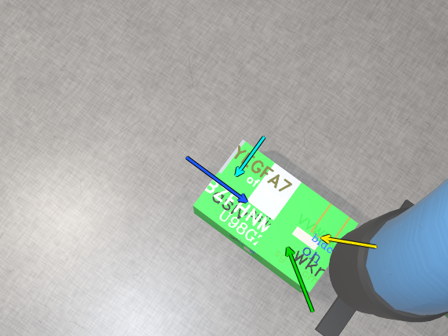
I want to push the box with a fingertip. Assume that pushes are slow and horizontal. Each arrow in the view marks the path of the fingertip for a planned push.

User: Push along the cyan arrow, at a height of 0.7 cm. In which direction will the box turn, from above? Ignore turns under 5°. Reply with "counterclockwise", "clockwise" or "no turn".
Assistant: counterclockwise
